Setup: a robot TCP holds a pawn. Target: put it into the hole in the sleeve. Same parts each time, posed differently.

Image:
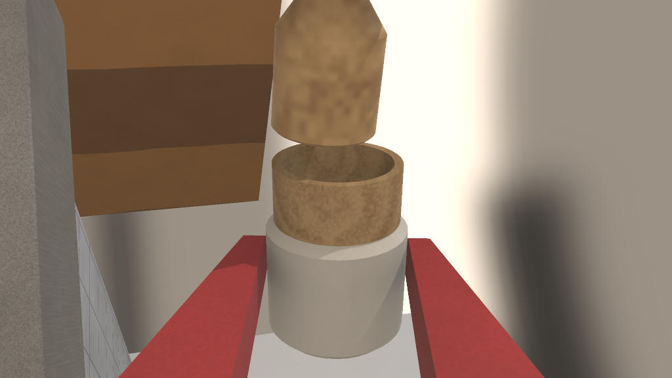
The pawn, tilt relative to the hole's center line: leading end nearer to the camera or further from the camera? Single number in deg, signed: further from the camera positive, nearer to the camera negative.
3
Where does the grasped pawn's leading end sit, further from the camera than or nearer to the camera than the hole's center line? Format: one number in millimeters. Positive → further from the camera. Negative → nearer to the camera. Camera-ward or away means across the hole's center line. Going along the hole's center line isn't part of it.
1
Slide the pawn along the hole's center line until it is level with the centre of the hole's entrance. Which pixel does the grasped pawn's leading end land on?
(323, 158)
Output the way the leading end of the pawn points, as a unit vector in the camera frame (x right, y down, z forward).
[-0.08, 0.90, 0.43]
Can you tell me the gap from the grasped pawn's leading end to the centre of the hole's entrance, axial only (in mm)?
6 mm

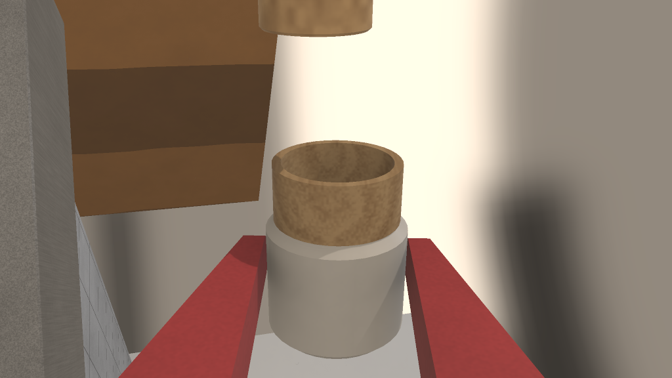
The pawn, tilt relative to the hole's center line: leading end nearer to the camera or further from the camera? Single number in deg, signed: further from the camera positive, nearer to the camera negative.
0
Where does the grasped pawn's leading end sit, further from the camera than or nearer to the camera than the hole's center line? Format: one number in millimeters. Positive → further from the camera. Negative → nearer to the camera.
0
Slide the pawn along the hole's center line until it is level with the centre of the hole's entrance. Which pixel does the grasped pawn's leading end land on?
(315, 160)
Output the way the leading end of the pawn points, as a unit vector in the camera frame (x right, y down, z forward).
[-0.01, 0.92, 0.39]
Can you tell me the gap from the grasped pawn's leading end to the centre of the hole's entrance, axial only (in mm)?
24 mm

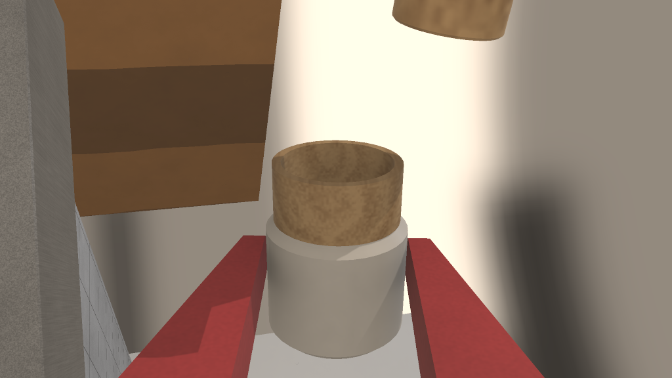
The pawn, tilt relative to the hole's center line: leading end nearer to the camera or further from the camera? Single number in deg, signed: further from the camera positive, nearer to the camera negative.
3
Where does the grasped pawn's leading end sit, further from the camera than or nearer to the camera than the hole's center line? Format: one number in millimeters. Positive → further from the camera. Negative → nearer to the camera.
2
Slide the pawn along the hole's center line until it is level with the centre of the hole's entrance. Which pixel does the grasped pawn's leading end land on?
(435, 161)
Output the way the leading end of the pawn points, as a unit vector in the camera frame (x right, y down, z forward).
[-0.14, 0.88, 0.45]
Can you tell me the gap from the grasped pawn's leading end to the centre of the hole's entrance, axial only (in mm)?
24 mm

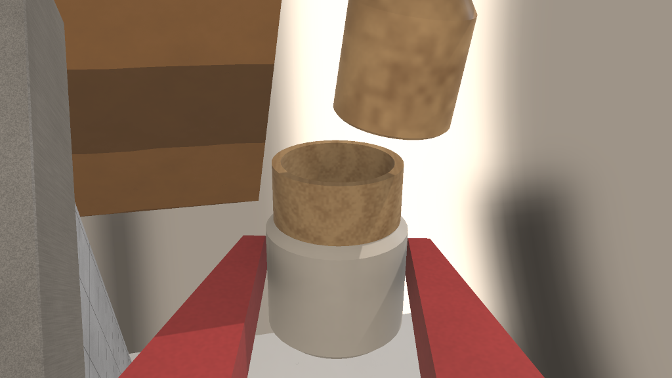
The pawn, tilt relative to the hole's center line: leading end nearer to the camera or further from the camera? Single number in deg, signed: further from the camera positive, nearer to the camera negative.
5
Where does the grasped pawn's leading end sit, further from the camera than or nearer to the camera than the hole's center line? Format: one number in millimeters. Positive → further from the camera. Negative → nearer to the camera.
-10
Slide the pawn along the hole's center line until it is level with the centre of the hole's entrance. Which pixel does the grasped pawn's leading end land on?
(387, 182)
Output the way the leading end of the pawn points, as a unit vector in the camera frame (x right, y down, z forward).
[-0.13, 0.87, 0.47]
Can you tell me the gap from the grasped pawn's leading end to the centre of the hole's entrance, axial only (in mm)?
11 mm
